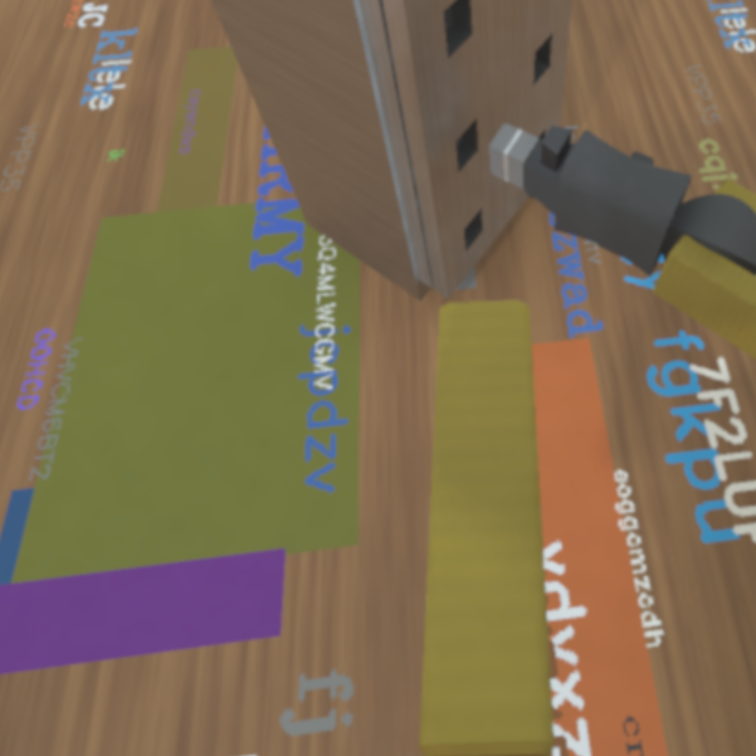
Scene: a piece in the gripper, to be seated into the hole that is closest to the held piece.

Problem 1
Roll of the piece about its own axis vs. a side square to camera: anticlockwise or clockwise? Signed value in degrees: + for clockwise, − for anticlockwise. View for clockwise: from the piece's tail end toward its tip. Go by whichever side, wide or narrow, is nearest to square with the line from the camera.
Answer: 29
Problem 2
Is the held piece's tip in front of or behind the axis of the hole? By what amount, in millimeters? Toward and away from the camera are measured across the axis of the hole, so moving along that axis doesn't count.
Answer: 1.8 mm in front
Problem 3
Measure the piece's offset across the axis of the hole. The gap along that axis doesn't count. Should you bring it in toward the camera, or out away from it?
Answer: Out away from it
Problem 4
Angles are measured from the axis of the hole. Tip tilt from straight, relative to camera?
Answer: 3° toward the camera.
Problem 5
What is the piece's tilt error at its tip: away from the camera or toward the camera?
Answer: The tip is off by 3° toward the camera.
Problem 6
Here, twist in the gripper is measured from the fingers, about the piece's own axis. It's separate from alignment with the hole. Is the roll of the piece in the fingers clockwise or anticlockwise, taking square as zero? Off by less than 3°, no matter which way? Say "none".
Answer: Anticlockwise
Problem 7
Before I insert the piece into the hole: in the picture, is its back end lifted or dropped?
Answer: Lifted
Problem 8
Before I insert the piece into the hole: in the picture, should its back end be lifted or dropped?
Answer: Dropped
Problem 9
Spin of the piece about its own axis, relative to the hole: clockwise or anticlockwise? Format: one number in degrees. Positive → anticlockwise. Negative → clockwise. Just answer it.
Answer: 2
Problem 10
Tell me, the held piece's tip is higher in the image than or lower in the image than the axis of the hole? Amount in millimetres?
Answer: 2.9 mm higher
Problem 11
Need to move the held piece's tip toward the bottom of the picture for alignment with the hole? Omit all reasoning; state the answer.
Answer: Yes
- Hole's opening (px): x=467, y=146
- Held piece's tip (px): x=497, y=148
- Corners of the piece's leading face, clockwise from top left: x=503, y=123, x=504, y=150, x=490, y=172, x=488, y=145
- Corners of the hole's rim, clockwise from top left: x=476, y=117, x=478, y=149, x=458, y=173, x=455, y=141
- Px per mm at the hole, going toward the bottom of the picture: 4.3
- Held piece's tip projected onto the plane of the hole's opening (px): x=471, y=133
